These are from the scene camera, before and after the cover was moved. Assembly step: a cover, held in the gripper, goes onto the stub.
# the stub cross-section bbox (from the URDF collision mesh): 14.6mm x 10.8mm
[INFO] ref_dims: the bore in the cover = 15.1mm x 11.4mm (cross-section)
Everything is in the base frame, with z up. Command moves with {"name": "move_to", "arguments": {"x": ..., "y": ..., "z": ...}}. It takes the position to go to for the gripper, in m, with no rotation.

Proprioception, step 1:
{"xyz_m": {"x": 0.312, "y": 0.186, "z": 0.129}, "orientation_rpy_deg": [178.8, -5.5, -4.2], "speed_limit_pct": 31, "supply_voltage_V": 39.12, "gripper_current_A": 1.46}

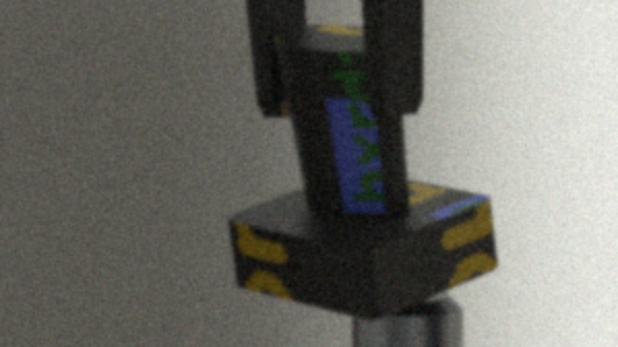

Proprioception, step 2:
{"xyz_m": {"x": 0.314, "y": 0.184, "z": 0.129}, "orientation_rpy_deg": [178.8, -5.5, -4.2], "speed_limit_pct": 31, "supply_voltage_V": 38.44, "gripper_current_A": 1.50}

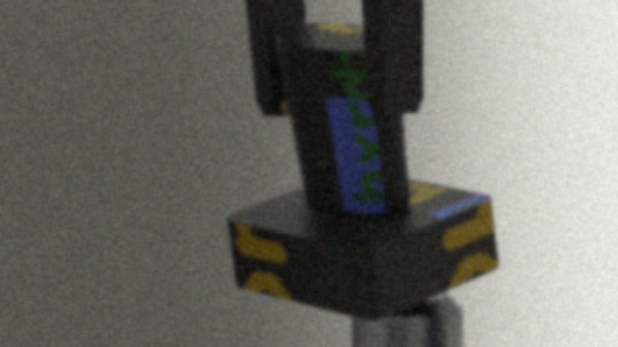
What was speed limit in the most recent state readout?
31%

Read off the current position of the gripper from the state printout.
{"x": 0.314, "y": 0.184, "z": 0.129}

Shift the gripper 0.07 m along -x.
{"name": "move_to", "arguments": {"x": 0.244, "y": 0.184, "z": 0.129}}
